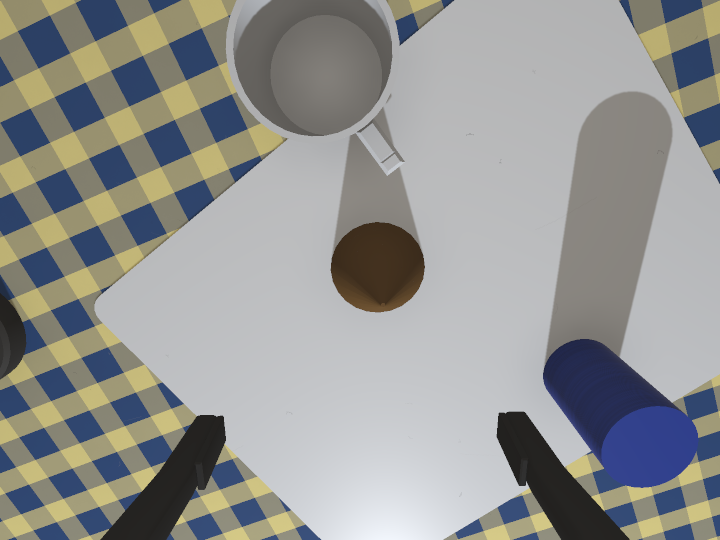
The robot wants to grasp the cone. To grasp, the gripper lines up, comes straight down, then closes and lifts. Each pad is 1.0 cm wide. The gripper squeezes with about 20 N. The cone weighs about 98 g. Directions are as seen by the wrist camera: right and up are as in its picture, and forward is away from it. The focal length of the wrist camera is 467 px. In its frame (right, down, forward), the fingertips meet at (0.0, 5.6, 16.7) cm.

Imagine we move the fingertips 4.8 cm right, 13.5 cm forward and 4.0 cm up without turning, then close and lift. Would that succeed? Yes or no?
Yes

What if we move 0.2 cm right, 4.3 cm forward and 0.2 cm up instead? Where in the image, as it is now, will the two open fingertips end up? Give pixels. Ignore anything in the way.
(257, 391) and (473, 389)

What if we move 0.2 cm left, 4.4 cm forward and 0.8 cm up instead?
(249, 376) and (464, 373)
